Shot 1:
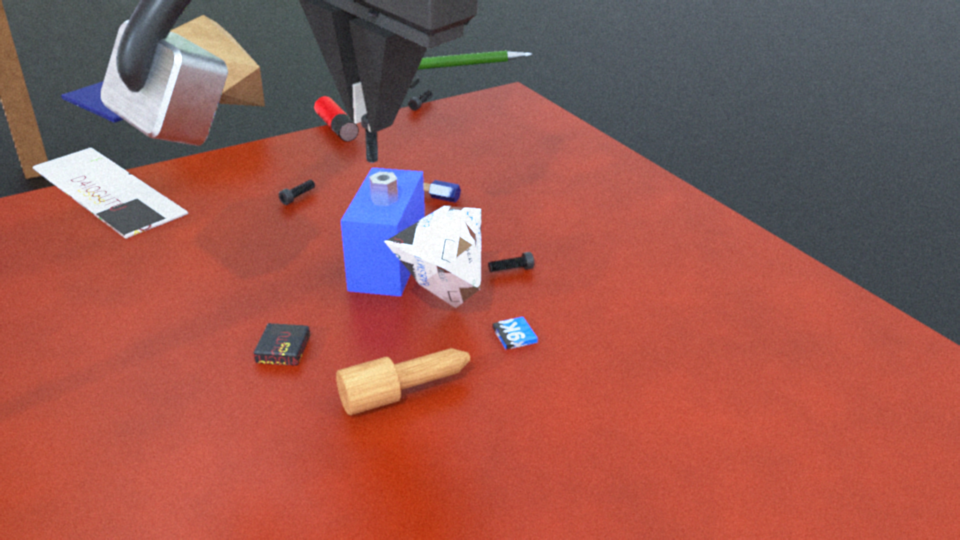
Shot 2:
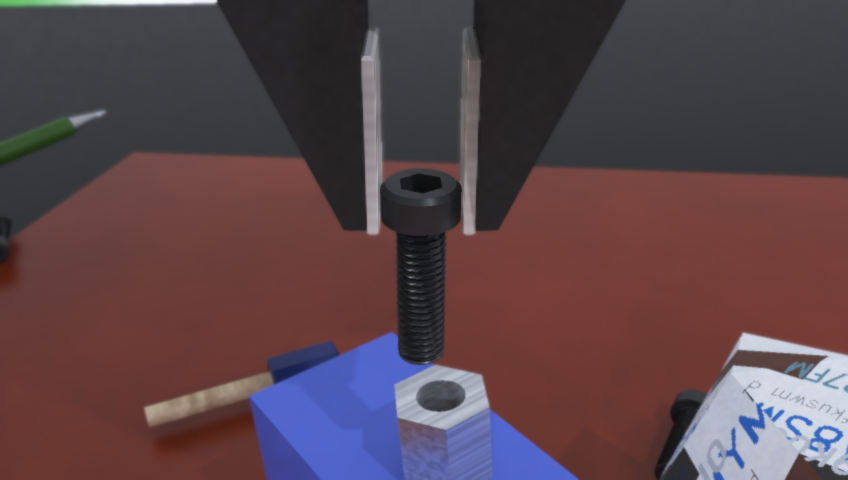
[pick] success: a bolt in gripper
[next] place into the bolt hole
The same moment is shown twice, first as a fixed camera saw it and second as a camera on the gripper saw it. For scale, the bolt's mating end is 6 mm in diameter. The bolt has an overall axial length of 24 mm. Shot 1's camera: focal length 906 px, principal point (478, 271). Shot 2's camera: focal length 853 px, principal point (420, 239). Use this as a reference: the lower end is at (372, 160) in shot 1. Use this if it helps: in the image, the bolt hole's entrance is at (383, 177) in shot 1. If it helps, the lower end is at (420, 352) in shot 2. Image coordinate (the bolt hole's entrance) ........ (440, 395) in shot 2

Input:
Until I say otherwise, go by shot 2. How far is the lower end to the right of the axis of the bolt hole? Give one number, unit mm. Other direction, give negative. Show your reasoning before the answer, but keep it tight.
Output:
Lower end at (420, 352), bolt hole at (440, 395)
Gap along the axis ≈ 10.8 mm
Pushed straight in, it lands at (427, 418)
Its miss has a component of 15.6 px to the left
Scale that way ≈ 7.4 px/mm
Offset = 15.6 / 7.4 = 2.1 mm
Answer: -2.1

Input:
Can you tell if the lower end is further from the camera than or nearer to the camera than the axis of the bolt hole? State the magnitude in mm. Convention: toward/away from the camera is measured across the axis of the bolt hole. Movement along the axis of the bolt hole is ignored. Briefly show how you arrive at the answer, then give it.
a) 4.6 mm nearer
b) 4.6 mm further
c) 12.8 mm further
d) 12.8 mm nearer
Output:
Shot 2: lower end at (420, 352), bolt hole at (440, 395)
Shot 1: lower end at (372, 160), bolt hole at (383, 177)
Let g be the gap along the axis, d the offset away from shot 2's camera, and s the offset to the right in shot 2
s ≈ -2.1 mm
In shot 2 it looks 5.6 mm out along the axis: 0.78 g + 0.62 d + 0.01 s = 5.6
In shot 1 it looks -4.8 mm across the axis (right is positive): 0.75 d + 0.66 s = -4.8
Solving: g = 10.8 mm, d = -4.6 mm
Answer: a

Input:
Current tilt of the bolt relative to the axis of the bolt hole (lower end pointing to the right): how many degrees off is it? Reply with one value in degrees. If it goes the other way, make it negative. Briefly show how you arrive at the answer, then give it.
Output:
Lower end at (420, 352)
20 mm back along its center line: (420, 211)
If it were straight, that would be at (407, 210)
The difference has a component of 13.0 px to the right
At about 8.64 px/mm, that's 13.0 / 8.64 = 1.5 mm
Its tail end leans asin(1.5 / 20) = 4° that way, so its lower end points to the left
Answer: -4

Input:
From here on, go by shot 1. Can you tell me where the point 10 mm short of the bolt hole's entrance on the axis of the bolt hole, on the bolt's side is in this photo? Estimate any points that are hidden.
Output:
(382, 159)

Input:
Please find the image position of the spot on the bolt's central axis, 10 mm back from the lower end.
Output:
(371, 142)

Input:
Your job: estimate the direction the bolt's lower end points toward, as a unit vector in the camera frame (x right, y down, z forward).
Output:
[-0.04, 0.80, 0.60]

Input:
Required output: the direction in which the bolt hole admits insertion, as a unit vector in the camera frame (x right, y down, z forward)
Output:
[0.00, 0.84, 0.55]

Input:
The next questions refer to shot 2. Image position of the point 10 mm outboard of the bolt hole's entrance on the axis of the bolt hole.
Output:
(435, 335)

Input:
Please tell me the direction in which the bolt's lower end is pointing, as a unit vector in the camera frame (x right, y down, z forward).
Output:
[0.00, 0.87, 0.49]

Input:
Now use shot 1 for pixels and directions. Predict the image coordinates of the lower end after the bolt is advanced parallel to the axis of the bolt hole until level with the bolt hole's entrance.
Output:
(373, 179)
